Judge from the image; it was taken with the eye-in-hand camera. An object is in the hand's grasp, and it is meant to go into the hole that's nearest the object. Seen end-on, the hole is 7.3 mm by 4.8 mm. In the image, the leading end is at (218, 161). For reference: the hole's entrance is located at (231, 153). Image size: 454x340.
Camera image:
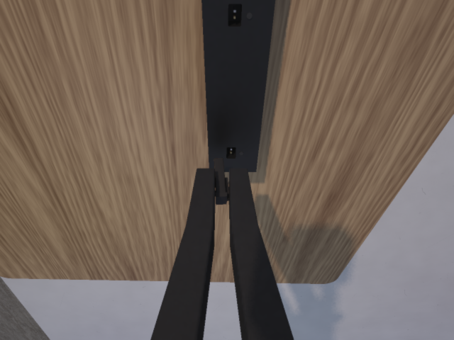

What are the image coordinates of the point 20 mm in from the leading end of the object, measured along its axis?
(221, 198)
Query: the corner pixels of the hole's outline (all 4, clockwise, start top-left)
(226, 147), (236, 147), (235, 158), (226, 158)
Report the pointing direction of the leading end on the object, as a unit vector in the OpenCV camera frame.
[-0.07, -0.85, 0.52]
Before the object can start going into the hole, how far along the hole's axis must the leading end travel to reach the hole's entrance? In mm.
8 mm
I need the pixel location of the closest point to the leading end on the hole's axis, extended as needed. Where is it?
(231, 163)
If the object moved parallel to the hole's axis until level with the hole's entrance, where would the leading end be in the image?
(218, 151)
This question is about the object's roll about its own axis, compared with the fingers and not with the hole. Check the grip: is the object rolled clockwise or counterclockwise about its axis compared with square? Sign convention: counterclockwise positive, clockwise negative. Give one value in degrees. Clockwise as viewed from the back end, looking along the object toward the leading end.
-1
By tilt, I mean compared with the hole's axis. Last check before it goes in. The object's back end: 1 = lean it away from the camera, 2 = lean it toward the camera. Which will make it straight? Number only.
2
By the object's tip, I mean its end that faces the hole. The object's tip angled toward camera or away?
toward
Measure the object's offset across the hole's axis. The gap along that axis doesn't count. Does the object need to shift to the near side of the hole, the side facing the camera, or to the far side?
far
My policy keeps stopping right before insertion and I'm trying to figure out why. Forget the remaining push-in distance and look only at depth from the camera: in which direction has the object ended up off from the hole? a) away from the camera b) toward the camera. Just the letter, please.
b
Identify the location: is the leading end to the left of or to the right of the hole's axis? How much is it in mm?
left, 6 mm
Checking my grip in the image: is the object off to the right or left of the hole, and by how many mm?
Left, 6 mm
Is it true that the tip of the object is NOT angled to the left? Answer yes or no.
no
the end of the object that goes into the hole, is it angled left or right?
left
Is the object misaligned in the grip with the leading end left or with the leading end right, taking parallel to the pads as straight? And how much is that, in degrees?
left, 4°
